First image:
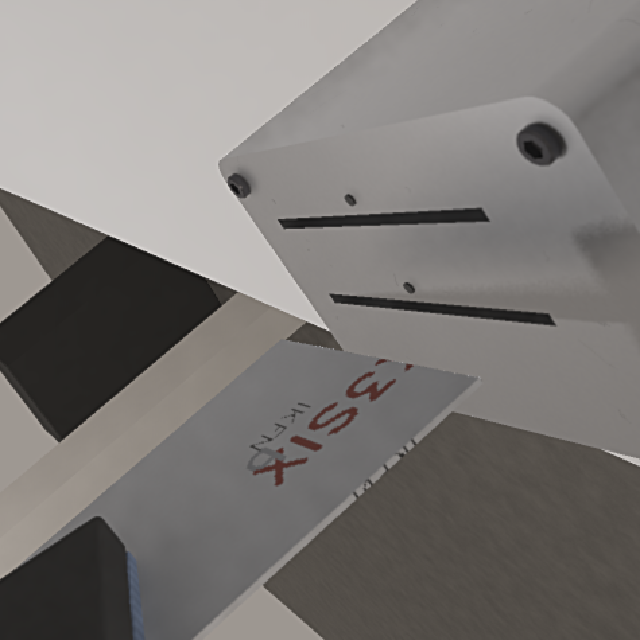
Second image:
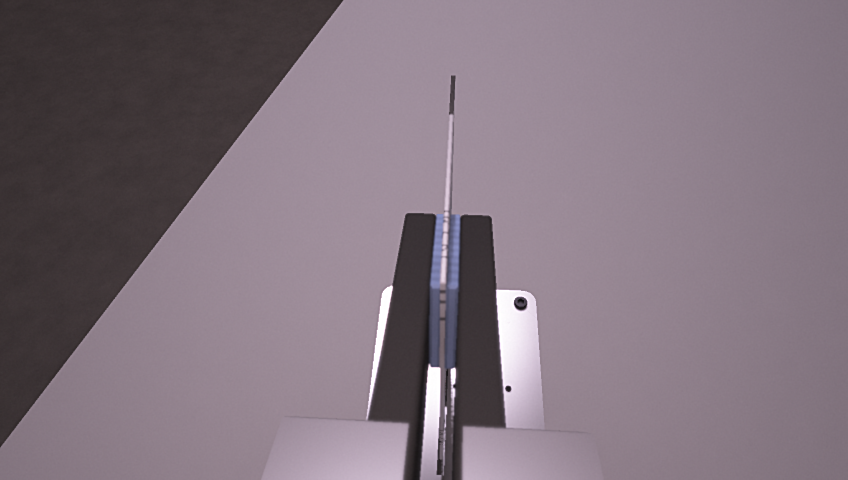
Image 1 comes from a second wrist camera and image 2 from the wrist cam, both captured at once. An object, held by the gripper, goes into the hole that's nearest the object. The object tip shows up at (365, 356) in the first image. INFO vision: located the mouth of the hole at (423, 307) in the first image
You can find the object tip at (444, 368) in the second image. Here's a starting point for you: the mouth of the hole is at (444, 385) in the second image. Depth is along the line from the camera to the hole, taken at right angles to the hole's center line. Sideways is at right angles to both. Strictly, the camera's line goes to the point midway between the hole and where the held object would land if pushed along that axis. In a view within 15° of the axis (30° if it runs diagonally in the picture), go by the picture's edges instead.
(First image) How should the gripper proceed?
It's lined up and straight, so push it straight in.

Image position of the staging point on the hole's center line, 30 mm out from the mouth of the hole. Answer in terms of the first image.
(278, 434)

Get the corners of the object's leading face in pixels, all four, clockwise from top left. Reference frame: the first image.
(285, 339), (473, 375), (476, 380), (288, 343)

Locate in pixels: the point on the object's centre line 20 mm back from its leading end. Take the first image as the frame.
(267, 443)

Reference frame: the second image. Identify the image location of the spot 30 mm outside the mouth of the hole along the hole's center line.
(444, 340)

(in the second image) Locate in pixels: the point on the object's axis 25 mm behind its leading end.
(445, 327)

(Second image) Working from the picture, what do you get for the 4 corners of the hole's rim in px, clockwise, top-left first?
(444, 311), (450, 312), (443, 474), (436, 474)

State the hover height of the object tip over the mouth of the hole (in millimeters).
12

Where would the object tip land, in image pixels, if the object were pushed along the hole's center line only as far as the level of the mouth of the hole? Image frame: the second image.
(444, 385)

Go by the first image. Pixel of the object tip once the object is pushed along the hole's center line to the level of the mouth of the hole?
(422, 306)
